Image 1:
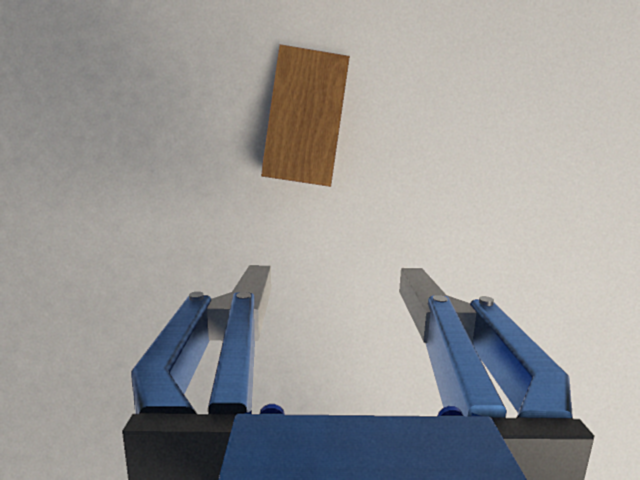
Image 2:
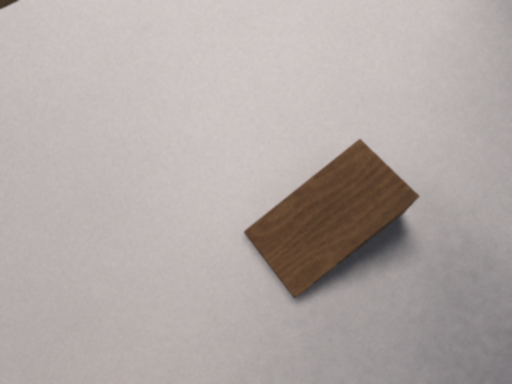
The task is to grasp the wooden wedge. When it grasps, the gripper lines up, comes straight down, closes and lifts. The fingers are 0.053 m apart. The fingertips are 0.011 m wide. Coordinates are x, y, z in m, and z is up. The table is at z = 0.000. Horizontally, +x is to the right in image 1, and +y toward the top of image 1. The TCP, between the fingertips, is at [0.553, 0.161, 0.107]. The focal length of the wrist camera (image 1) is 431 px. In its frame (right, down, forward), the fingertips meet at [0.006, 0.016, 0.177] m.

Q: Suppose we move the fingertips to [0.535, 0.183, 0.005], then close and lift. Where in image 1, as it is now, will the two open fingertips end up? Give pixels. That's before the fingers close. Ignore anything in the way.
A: [257, 186] and [342, 187]

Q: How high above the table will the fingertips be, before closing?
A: 0.005 m

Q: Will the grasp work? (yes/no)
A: no
